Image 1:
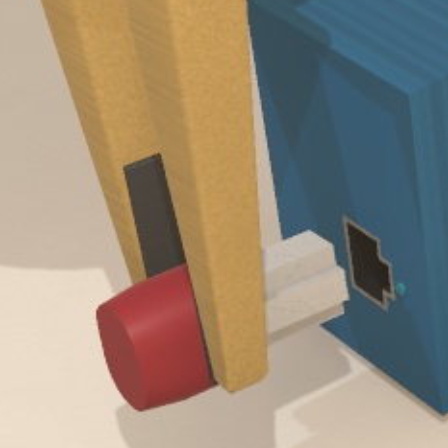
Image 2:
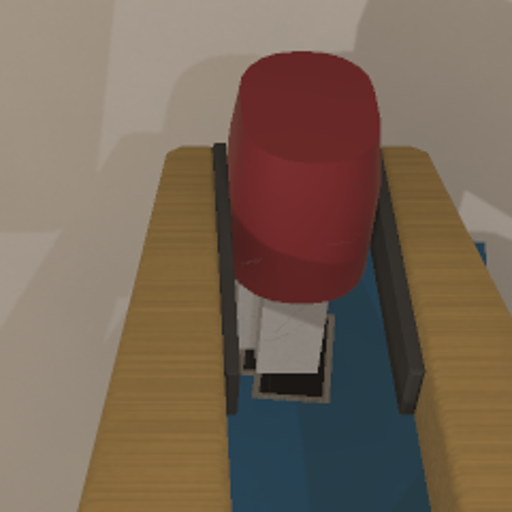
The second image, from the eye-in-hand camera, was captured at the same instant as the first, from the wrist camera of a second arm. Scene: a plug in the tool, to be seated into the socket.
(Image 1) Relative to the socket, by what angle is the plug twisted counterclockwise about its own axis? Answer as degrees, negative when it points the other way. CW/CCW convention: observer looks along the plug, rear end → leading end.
9
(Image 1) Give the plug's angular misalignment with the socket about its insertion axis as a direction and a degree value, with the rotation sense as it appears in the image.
anticlockwise 9 deg
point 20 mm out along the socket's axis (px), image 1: [257, 324]
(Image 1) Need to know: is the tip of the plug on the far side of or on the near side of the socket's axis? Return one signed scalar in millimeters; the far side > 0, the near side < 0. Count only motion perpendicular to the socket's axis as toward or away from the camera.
-3.0
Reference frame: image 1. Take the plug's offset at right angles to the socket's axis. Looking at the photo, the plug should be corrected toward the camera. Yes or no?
No
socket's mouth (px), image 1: [365, 263]
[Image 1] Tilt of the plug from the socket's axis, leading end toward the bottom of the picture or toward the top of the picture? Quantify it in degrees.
down, 6 deg
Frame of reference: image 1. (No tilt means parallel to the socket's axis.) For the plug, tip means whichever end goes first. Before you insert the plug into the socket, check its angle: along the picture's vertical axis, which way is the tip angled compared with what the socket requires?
Down
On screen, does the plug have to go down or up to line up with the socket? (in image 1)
Down
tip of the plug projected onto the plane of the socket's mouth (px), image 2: [283, 375]
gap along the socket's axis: 7.4 mm
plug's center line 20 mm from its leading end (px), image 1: [207, 321]
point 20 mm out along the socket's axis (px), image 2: [292, 230]
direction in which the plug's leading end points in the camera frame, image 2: [0.00, 0.72, 0.70]
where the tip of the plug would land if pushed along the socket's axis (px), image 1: [367, 248]
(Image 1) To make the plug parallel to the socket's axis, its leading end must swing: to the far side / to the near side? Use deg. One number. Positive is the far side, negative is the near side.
2
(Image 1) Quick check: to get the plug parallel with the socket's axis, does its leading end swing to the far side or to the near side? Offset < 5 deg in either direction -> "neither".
neither
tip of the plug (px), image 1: [328, 271]
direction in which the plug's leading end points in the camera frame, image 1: [0.79, -0.33, 0.52]
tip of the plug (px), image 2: [282, 332]
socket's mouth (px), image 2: [294, 355]
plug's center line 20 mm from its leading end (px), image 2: [297, 207]
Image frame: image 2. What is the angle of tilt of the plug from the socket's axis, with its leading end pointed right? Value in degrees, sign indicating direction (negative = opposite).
-5
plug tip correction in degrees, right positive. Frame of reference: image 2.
5
